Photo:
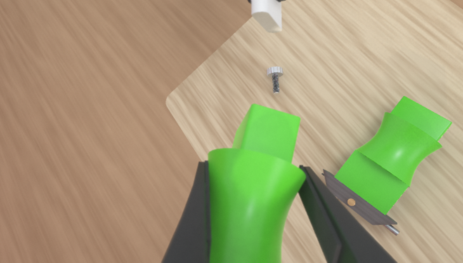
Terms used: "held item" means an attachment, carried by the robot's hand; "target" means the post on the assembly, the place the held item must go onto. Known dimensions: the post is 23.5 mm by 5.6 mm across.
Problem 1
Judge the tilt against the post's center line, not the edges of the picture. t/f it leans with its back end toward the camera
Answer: true

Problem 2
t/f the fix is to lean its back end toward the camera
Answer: false

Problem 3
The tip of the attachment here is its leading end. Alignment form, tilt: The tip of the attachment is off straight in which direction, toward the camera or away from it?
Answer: The tip is off straight by 17.1° away from the camera.

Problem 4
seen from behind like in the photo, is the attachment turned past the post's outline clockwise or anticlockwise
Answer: clockwise

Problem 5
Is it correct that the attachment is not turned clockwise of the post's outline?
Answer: No

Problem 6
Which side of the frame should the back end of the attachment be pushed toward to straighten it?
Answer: Right

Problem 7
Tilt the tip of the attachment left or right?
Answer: Left

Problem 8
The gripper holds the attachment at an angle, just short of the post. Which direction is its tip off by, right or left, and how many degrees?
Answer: Right, 13.9 degrees

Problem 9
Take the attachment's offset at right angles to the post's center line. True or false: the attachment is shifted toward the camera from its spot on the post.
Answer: False

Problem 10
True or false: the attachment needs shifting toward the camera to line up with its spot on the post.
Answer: True

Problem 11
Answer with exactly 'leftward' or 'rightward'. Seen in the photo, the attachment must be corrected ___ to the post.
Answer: rightward
